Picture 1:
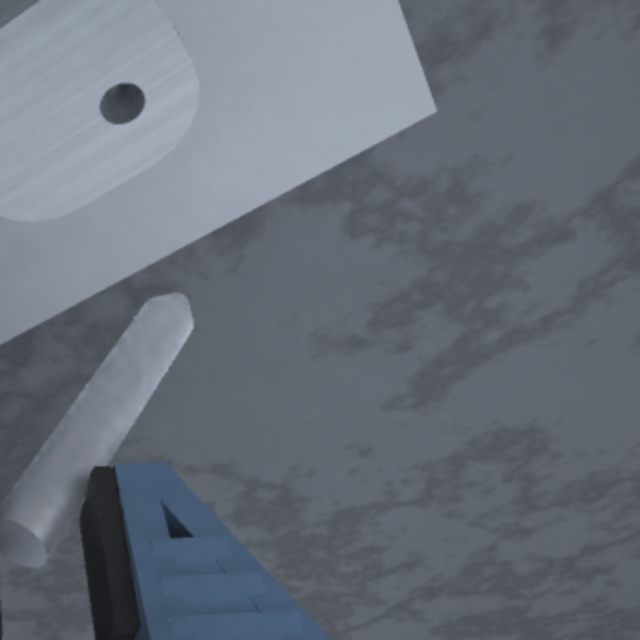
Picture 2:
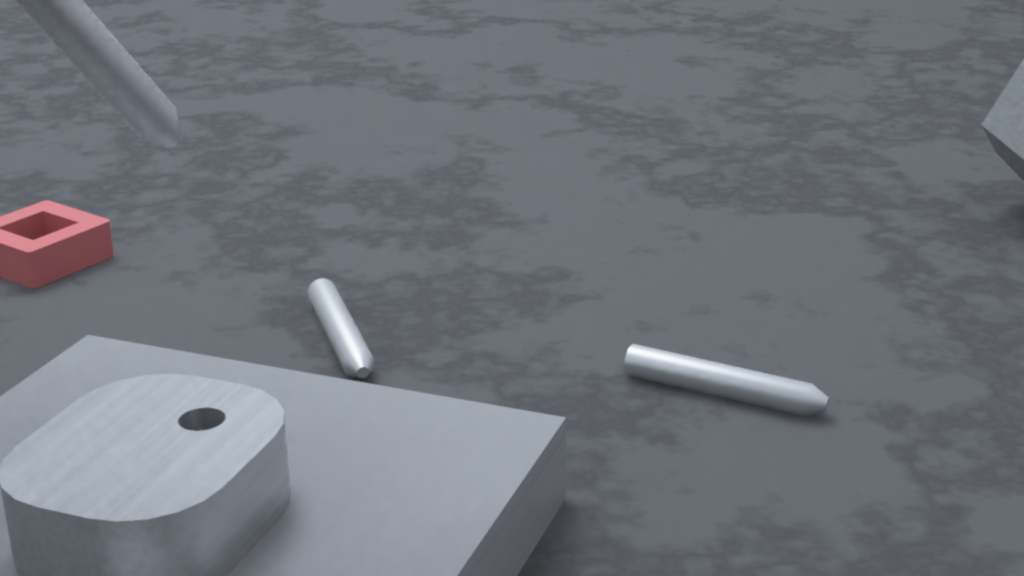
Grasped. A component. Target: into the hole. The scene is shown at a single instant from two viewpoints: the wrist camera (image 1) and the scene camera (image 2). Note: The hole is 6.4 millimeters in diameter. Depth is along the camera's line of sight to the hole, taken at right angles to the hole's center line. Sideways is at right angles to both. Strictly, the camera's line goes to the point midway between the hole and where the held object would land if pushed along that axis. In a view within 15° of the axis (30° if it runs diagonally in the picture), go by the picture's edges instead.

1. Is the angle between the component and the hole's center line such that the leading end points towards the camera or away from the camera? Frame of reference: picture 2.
Away
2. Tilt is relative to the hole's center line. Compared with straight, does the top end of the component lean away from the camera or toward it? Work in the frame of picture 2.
toward
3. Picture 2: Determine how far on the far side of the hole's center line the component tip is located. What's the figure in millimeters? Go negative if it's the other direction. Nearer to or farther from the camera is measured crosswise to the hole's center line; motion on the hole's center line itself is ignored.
-1.8
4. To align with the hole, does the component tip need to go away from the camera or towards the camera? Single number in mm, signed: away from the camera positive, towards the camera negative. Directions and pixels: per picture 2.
1.8
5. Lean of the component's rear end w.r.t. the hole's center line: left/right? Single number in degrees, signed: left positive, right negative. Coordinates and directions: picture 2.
31.8
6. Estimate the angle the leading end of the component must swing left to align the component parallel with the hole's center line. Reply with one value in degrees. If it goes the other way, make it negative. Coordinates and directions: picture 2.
31.8
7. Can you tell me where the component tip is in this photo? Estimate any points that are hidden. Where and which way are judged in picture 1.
[178, 301]
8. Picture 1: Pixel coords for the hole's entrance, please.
[122, 104]
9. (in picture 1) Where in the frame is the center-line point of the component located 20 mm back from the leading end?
[102, 415]
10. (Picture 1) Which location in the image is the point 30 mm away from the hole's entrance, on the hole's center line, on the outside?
[165, 231]
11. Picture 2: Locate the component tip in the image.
[174, 141]
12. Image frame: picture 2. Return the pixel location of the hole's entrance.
[201, 419]
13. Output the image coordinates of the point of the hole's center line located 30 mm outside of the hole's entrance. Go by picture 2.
[179, 214]
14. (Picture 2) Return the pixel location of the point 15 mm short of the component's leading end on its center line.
[96, 53]
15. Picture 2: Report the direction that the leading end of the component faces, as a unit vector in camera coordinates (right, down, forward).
[0.48, 0.64, 0.60]
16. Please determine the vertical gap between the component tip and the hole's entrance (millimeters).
40.4
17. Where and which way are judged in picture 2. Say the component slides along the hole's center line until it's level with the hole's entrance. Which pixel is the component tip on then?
[205, 425]
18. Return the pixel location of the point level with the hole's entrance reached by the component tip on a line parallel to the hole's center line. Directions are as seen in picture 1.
[118, 115]
